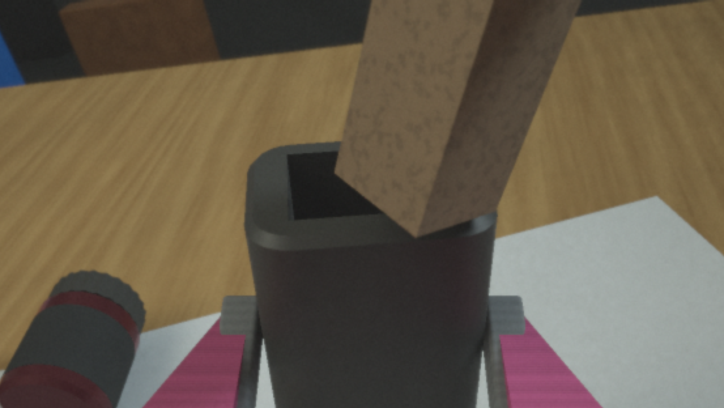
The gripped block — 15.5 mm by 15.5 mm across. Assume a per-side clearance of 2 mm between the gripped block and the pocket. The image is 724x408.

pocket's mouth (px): (353, 180)
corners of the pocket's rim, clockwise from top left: (286, 154), (409, 145), (428, 210), (288, 220)
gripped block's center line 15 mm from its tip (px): (450, 82)
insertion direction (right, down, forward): [0.02, 0.73, 0.68]
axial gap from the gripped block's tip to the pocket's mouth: 4.2 mm
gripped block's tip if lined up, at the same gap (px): (352, 154)
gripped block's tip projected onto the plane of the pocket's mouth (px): (415, 221)
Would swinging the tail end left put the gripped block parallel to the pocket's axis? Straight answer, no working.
yes
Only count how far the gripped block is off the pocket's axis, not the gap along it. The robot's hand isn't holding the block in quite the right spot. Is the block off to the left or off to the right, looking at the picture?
It's off to the right.
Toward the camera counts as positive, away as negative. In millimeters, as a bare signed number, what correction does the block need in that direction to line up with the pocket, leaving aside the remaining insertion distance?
-11.4
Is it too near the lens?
Yes
